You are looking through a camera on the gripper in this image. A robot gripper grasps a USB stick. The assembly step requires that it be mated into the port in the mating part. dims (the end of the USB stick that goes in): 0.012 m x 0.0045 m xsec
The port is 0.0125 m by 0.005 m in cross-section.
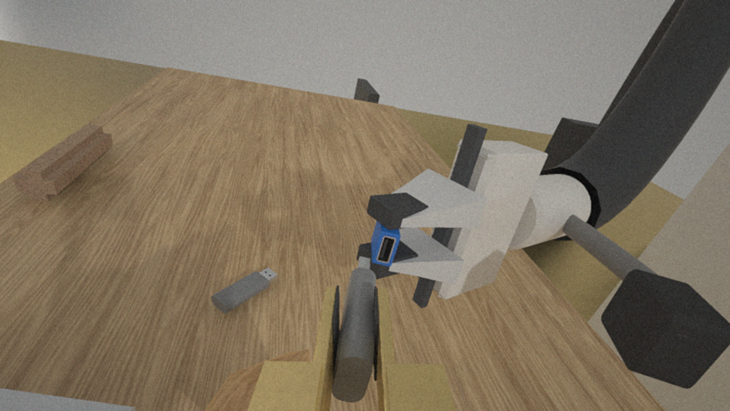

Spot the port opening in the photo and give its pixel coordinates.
(386, 249)

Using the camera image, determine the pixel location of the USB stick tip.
(361, 268)

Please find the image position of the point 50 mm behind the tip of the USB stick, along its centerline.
(352, 369)

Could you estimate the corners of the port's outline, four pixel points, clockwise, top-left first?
(384, 236), (395, 239), (387, 262), (377, 260)

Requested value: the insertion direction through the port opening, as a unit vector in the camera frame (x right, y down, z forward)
[0.02, -0.38, 0.93]

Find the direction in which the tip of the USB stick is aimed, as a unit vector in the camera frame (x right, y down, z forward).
[0.06, -0.43, 0.90]

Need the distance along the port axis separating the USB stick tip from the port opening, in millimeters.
17.1 mm

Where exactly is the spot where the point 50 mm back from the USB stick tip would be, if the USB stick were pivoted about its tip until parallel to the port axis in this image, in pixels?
(359, 362)

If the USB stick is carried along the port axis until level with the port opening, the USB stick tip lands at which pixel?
(362, 249)

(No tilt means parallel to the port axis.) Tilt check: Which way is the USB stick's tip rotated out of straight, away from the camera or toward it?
The tip is rotated 2.9° toward the camera.

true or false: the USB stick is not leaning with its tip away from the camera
true

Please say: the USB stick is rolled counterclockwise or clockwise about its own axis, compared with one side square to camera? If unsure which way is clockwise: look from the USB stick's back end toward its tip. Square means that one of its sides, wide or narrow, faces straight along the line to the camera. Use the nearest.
clockwise

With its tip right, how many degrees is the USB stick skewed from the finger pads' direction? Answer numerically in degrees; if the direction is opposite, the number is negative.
+2.5

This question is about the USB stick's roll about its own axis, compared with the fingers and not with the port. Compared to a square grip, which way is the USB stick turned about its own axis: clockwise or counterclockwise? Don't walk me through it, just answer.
clockwise

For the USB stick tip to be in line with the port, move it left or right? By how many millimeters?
right, 10.9 mm

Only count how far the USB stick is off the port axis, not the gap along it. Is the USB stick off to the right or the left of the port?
It's off to the left.

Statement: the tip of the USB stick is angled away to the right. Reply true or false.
true

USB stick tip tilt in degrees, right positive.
2.3

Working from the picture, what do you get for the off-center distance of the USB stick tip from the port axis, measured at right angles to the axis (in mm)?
10.9 mm
